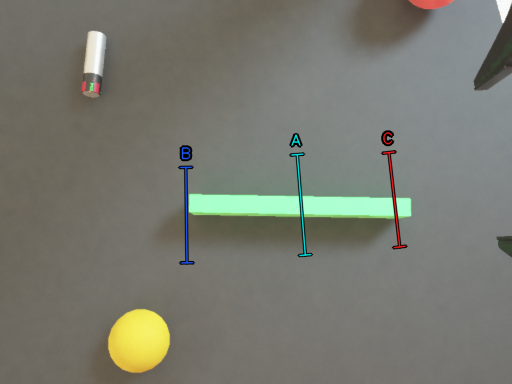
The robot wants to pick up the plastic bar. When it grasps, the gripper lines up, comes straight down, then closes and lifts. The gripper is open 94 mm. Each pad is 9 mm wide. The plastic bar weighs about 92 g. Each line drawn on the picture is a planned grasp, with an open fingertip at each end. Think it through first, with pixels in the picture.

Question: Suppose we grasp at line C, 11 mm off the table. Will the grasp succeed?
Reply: Open fingertips: [388, 152] and [399, 246]
Way in: clear.
The fingers overlap it by 19 mm from their tips.
Width at the pads: 16 mm
Once gripped, the pads press on it head-on.
Weight: about 92 g
Center of mass: [298, 206], 96 mm horizontally from the middle of where it's gripped
The pads can hold that.
Answer: Yes.
